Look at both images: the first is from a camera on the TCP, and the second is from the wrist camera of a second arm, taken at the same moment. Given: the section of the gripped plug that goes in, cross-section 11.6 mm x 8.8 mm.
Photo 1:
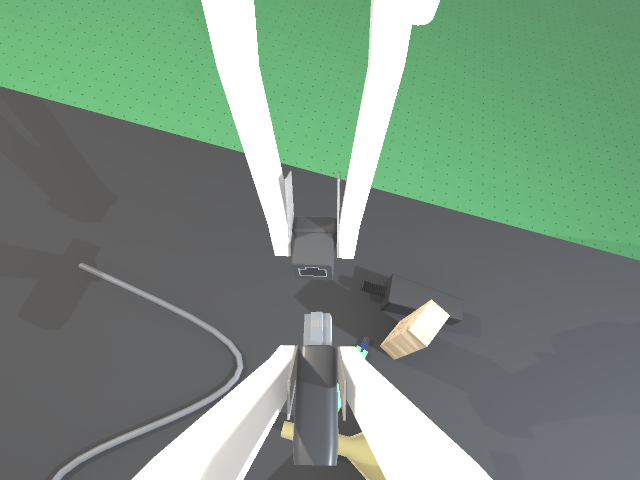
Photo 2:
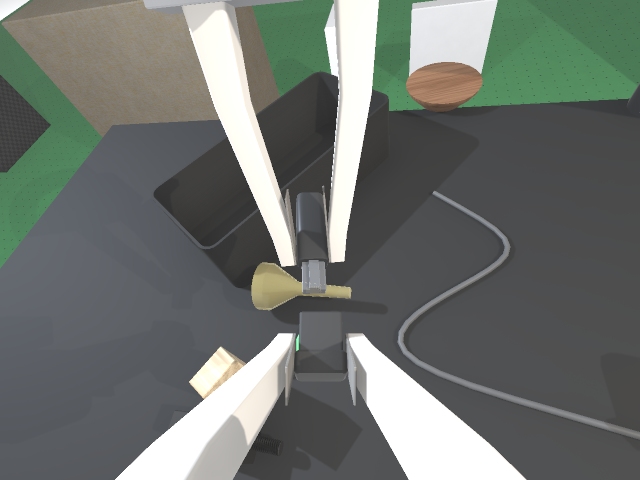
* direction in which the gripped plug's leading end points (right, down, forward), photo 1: [0.01, -0.83, 0.56]
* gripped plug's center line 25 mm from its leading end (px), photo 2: [312, 246]
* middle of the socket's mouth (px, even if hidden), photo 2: [320, 318]
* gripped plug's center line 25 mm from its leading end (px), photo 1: [317, 374]
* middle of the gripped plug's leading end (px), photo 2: [314, 291]
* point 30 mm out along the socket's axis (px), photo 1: [306, 339]
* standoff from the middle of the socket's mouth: 17 mm
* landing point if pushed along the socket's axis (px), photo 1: [320, 281]
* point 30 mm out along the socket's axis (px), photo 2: [320, 259]
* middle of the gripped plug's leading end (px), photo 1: [318, 316]

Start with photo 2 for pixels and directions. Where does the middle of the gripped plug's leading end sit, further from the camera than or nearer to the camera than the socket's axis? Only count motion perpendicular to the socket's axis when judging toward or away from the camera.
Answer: further

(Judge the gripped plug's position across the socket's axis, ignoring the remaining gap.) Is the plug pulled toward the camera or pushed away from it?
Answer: pushed
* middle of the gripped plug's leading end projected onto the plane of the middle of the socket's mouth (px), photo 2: [314, 325]

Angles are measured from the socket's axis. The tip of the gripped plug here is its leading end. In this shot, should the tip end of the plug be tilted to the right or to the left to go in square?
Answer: It should be tilted to the left.

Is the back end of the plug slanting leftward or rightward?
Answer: It slants leftward.

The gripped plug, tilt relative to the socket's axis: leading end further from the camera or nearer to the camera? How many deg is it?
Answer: 4° further

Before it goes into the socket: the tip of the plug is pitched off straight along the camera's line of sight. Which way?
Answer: Away from the lens

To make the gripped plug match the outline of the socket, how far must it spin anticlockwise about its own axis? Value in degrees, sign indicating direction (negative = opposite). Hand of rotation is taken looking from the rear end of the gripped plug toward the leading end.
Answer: -5
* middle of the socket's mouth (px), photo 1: [312, 272]
